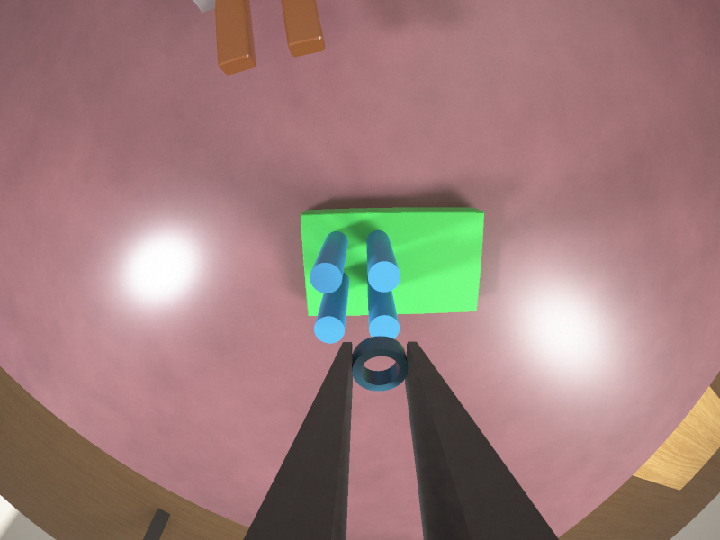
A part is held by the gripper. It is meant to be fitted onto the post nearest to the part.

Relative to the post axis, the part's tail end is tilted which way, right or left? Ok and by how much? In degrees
right, 1°

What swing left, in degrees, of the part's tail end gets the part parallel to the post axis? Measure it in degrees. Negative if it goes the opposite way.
1

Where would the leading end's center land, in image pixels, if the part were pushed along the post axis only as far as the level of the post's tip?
(376, 327)

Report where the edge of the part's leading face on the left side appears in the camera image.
(352, 359)

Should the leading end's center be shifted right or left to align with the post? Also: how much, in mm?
right, 3 mm

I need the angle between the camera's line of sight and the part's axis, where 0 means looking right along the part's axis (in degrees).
39°

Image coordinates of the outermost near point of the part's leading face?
(376, 335)

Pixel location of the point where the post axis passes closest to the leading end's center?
(387, 358)

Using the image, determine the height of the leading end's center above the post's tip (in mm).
23 mm

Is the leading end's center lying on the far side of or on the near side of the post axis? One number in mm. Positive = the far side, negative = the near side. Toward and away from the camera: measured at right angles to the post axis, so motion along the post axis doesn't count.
-1

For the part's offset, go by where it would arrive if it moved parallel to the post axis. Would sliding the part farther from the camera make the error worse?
No

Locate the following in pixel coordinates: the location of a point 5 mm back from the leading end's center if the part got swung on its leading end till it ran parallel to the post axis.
(379, 364)

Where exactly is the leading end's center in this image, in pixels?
(378, 357)

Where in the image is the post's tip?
(384, 329)

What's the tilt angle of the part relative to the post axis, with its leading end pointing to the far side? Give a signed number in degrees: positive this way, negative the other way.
-7

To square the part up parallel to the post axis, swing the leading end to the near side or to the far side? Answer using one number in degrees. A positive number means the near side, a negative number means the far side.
-7

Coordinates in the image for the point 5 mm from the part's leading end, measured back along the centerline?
(379, 366)
